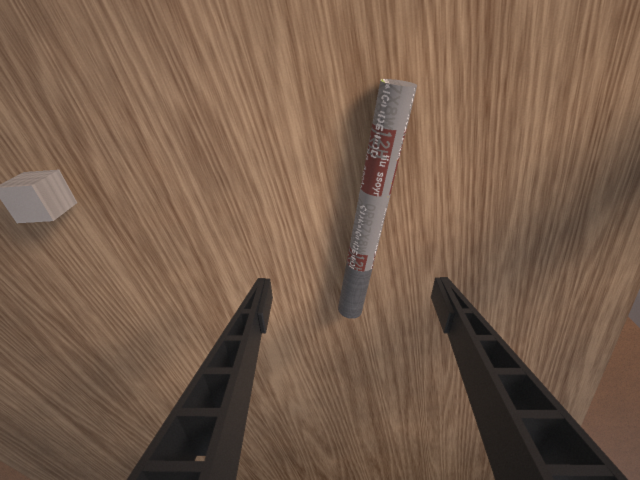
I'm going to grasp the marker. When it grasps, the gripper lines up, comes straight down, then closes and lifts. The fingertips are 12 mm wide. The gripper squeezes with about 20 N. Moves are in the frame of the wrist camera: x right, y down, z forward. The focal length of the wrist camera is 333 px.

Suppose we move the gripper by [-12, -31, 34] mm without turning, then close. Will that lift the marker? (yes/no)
yes
